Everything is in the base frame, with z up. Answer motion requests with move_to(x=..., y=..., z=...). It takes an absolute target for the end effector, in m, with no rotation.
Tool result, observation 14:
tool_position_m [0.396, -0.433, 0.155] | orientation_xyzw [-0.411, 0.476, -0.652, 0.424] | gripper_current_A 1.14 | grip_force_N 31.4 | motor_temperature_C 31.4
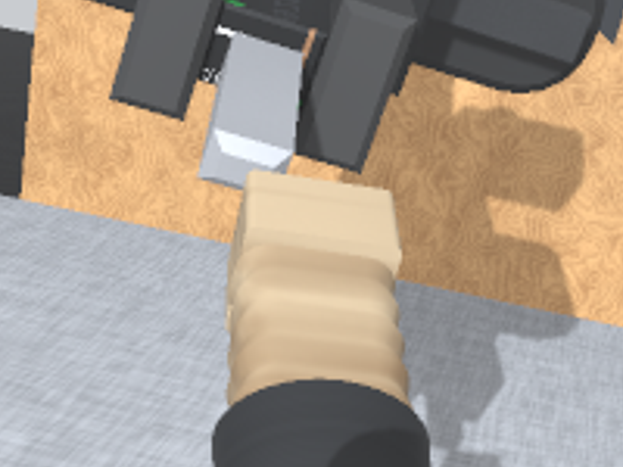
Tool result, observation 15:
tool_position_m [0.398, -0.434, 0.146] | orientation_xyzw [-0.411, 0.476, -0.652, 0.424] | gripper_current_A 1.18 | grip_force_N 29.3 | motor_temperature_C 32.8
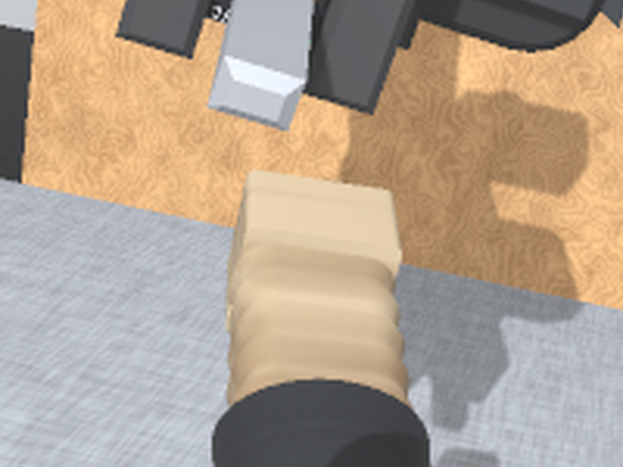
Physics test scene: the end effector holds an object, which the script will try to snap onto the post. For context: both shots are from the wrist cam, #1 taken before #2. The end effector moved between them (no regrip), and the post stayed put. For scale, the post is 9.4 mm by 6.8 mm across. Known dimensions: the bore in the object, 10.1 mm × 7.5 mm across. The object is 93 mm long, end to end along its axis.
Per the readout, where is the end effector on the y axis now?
-0.434
